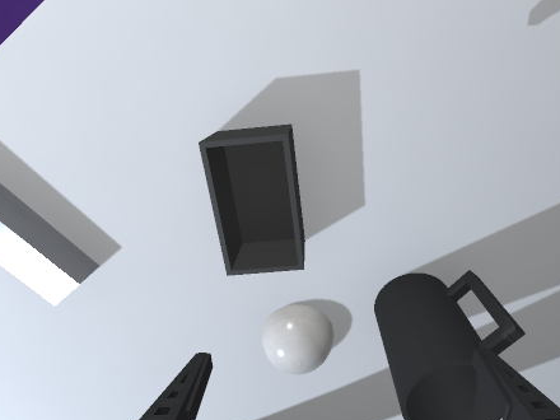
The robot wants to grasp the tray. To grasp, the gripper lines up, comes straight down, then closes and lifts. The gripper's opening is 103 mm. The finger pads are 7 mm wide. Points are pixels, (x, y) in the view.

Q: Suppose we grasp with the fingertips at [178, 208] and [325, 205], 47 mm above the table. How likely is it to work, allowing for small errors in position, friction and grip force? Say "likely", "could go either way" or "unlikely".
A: could go either way
